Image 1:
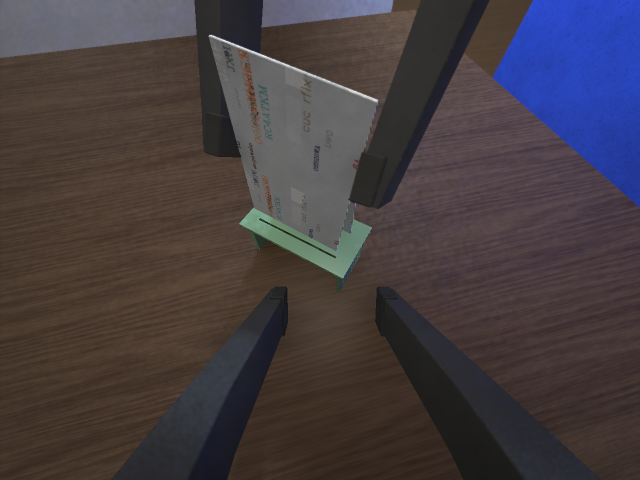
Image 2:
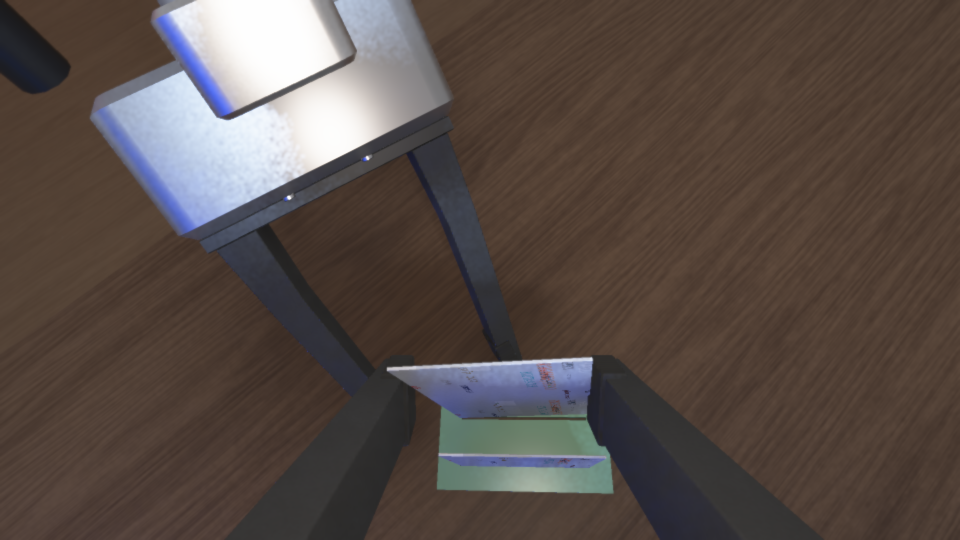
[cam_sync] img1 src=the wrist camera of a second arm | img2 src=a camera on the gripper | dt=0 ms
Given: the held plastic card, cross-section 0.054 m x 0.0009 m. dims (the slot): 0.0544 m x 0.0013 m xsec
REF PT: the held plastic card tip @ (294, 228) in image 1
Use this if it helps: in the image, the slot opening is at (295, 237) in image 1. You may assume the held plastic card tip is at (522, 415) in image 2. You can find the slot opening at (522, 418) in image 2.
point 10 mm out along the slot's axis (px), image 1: (294, 227)
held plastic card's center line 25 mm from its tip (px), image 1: (293, 201)
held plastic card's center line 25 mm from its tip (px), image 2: (515, 404)
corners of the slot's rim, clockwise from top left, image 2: (463, 416), (583, 417), (583, 420), (463, 419)
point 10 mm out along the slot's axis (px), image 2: (522, 414)
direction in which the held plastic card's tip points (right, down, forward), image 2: [0.19, 0.43, 0.88]
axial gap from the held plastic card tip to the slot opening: 9 mm
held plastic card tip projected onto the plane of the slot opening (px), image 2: (523, 418)
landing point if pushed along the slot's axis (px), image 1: (295, 237)
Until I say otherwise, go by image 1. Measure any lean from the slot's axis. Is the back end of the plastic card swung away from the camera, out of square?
No
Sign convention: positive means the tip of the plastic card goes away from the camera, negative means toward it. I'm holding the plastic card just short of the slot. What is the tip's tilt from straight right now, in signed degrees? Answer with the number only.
3
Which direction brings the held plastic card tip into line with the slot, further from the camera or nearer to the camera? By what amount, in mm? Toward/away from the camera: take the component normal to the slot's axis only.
0 mm
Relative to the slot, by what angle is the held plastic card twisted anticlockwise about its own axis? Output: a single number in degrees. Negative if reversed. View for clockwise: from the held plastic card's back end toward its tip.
+1
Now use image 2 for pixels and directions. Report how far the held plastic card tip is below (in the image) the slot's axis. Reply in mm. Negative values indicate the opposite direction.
0
